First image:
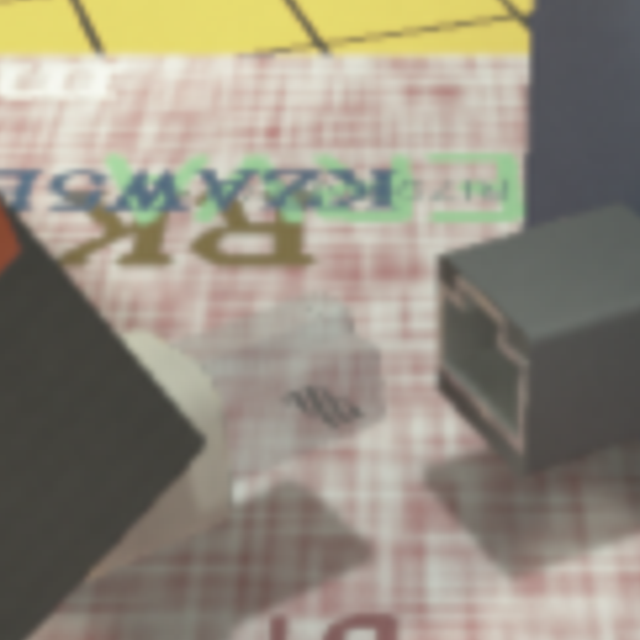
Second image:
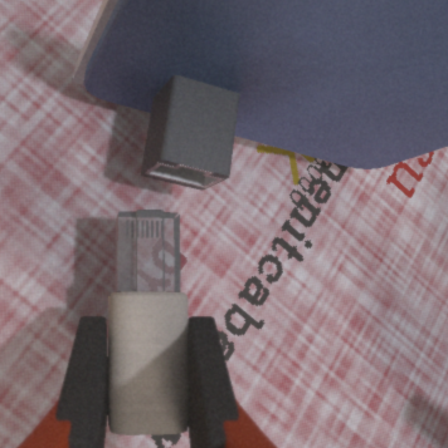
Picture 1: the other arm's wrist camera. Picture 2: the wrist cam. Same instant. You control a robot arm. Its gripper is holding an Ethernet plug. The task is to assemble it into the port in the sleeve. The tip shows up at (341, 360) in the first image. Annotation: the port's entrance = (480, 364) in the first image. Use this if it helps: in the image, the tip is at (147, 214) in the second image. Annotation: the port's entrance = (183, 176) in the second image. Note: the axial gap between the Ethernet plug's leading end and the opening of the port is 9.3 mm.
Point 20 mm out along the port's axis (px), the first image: (253, 435)
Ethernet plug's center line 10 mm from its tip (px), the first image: (238, 400)
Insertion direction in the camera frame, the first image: [0.89, -0.25, 0.39]
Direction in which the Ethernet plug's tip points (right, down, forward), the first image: [0.81, -0.29, 0.51]
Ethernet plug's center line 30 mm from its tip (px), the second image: (147, 377)
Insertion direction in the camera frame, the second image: [0.15, -0.96, 0.25]
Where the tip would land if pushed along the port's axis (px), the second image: (154, 169)
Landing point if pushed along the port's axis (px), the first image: (442, 329)
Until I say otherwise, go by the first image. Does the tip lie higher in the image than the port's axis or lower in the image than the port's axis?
Higher
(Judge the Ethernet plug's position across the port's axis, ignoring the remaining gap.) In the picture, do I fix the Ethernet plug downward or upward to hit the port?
Fix it downward in the picture.
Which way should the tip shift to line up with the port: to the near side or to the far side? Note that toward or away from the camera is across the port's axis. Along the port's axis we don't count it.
Near side
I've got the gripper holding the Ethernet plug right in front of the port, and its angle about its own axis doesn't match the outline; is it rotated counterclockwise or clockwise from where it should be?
It's rotated 11° counterclockwise from where it should be.
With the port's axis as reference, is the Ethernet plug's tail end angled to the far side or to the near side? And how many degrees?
Near side, 8°
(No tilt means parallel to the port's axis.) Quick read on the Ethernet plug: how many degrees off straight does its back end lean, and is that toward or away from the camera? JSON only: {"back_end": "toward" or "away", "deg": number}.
{"back_end": "toward", "deg": 8}
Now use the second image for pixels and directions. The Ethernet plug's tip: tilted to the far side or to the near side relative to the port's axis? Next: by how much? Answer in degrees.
Near side, 1°
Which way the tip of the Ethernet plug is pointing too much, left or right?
It points too much to the left.
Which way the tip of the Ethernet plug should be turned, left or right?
It should be turned to the right.
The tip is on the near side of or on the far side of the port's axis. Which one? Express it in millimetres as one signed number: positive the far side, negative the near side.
-2
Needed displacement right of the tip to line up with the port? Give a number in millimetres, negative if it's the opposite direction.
6
